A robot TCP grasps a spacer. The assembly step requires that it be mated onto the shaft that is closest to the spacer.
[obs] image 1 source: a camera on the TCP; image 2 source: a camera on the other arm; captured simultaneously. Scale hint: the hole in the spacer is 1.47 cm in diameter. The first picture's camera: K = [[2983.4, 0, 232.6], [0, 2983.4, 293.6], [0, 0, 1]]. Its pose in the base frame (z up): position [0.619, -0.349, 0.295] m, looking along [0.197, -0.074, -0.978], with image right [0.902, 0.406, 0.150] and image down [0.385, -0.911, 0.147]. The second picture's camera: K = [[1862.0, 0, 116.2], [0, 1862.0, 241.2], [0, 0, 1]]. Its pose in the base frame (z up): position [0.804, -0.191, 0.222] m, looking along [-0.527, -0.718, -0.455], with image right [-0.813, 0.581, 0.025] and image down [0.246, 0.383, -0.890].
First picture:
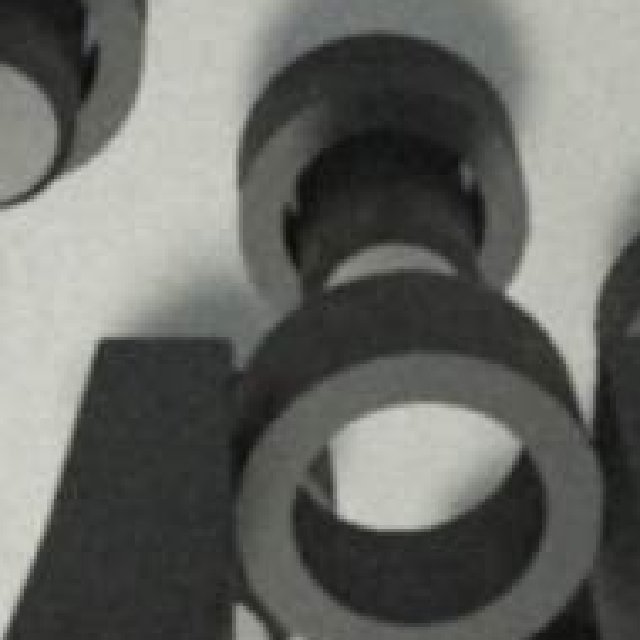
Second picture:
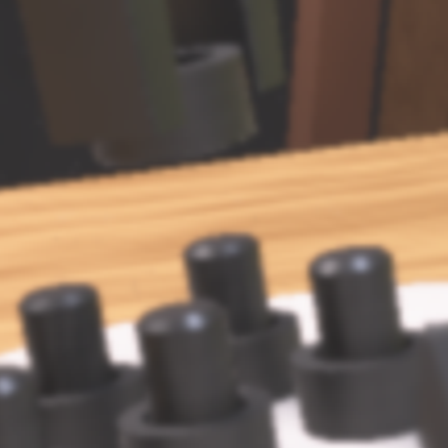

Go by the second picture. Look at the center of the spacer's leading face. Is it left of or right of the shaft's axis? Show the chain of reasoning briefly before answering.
Leading end at [175, 146], shaft at [177, 309]
Gap along the axis ≈ 21.8 mm
Pushed straight on, it lands at [202, 307]
Its miss has a component of 24.9 px right
Scale that way ≈ 7.54 px/mm
Offset = 24.9 / 7.54 = 3.3 mm
Answer: Right

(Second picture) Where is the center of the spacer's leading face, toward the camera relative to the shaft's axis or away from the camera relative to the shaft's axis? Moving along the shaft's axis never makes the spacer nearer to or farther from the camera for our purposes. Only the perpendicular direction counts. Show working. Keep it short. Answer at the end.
The second picture: leading end at [175, 146], shaft at [177, 309]
The first picture: leading end at [403, 424], shaft at [394, 312]
Let g be the gap along the axis, d the offset away from the second picture's camera, and s the offset to the right in the second picture
s ≈ 3.3 mm
In the second picture it looks 21.0 mm out along the axis: 0.97 g + 0.23 d = 21.0
In the first picture it looks -0.3 mm across the axis (right is positive): -0.92 d - 0.38 s = -0.3
Solving: g = 21.9 mm, d = -1.0 mm
Answer: Toward

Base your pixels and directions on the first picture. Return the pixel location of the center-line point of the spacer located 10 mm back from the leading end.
[418, 508]

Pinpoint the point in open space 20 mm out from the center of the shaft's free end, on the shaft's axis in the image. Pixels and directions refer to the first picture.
[412, 458]

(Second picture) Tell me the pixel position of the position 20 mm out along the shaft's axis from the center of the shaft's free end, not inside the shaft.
[152, 163]

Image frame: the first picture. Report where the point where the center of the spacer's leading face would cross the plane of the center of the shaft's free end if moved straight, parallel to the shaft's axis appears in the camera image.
[384, 266]
